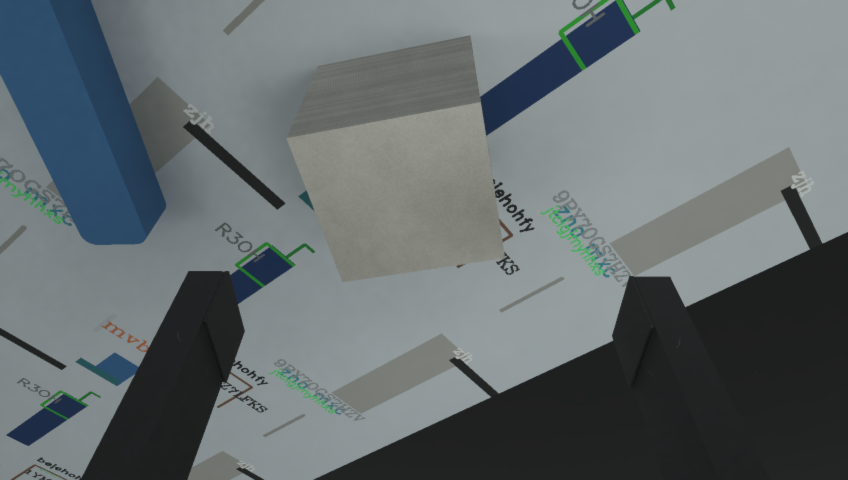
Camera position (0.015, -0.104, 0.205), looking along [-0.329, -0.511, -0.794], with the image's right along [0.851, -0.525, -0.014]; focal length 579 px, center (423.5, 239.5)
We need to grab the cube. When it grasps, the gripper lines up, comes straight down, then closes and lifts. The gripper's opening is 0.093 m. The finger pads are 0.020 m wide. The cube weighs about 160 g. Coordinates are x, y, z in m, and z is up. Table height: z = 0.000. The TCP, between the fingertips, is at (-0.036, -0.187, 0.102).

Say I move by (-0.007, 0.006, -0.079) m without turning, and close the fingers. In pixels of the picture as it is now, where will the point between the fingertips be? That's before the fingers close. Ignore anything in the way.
(404, 145)

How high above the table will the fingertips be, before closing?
0.023 m

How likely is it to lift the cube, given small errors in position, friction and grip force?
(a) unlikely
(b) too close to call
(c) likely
c
